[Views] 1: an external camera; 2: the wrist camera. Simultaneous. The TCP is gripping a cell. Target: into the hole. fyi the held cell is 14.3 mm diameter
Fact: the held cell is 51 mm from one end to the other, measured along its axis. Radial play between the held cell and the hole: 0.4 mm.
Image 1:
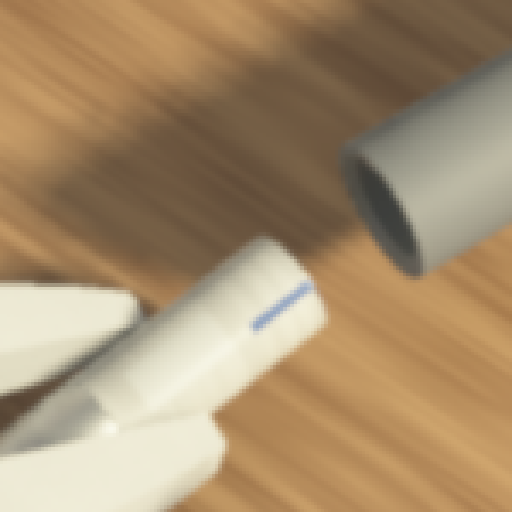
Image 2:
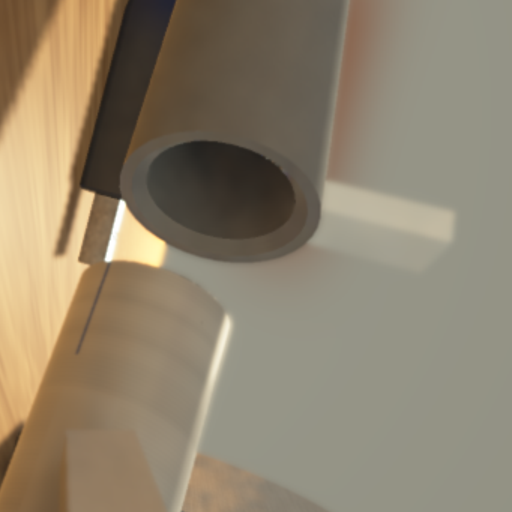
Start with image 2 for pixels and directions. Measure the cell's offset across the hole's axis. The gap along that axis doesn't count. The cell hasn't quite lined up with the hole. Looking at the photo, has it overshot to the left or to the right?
It has overshot to the left.

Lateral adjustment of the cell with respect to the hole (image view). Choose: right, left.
Right

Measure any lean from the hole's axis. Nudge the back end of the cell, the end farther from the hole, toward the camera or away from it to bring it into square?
Toward the camera

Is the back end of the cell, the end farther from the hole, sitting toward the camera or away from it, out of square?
Away from it

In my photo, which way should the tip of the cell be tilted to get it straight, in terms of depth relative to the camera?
Away from the camera

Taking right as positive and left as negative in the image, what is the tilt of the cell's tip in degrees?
3°

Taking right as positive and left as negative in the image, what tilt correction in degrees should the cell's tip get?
-3°
